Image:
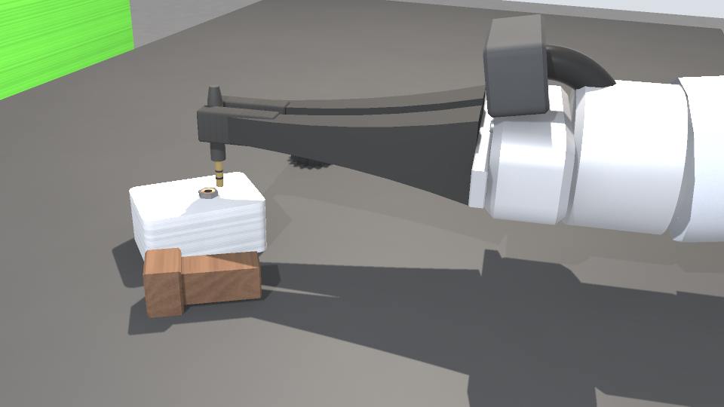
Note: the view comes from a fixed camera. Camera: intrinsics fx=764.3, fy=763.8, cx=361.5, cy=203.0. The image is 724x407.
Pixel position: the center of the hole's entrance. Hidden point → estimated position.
[208, 191]
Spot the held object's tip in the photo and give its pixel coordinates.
[220, 186]
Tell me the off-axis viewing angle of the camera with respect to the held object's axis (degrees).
66°
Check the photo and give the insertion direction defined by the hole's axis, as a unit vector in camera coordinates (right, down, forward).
[-0.02, 0.91, 0.42]
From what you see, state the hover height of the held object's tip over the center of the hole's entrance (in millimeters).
2 mm
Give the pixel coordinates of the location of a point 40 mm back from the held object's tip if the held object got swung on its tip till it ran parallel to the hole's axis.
[215, 105]
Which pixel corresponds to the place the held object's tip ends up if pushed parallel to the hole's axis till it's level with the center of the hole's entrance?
[220, 190]
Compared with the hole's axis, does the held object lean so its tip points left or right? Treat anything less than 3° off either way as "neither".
neither
